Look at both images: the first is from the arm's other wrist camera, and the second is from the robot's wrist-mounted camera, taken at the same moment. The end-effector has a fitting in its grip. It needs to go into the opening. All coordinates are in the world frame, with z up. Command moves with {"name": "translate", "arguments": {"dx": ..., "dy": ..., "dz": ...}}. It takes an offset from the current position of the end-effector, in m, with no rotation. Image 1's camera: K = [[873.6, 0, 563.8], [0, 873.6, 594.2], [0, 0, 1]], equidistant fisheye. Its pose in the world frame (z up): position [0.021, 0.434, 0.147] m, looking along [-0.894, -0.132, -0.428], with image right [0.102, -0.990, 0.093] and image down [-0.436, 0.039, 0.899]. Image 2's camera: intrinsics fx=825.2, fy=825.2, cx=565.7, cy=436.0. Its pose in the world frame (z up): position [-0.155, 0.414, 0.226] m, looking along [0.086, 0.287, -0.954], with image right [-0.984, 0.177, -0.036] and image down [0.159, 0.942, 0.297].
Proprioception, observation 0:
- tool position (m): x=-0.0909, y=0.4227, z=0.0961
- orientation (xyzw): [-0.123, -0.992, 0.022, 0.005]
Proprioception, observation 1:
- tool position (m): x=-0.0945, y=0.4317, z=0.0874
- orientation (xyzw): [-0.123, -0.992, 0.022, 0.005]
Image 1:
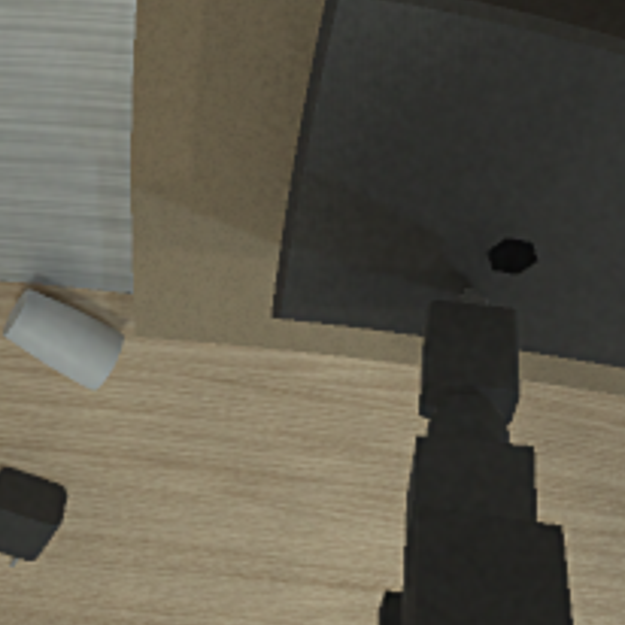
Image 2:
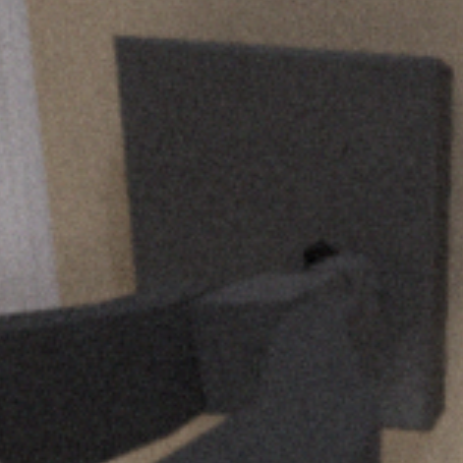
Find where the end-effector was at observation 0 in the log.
x=-0.0909, y=0.4227, z=0.0961

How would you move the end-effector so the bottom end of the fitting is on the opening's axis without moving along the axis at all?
{"name": "translate", "arguments": {"dx": 0.0089, "dy": -0.0074, "dz": 0.0000}}

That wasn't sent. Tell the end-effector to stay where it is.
{"name": "translate", "arguments": {"dx": 0.0000, "dy": 0.0000, "dz": 0.0000}}
